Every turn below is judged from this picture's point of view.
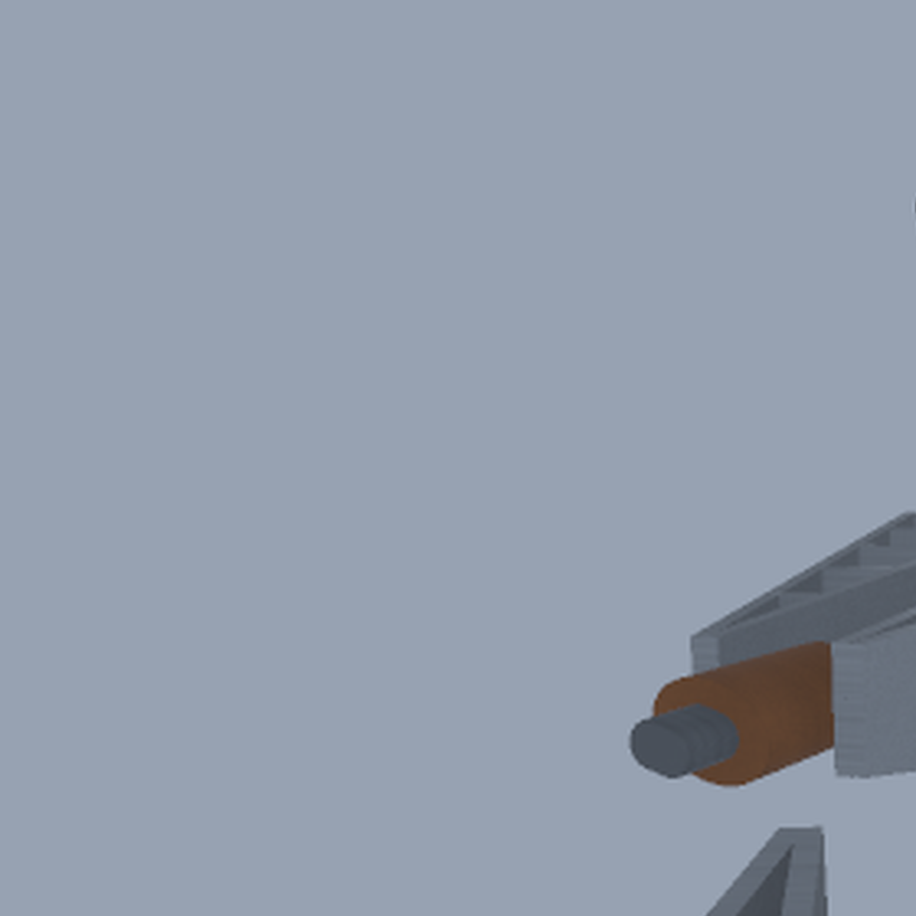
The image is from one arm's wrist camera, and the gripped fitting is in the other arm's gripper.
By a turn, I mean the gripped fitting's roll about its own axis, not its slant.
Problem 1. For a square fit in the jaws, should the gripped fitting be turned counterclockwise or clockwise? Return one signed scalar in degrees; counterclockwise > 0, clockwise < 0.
18
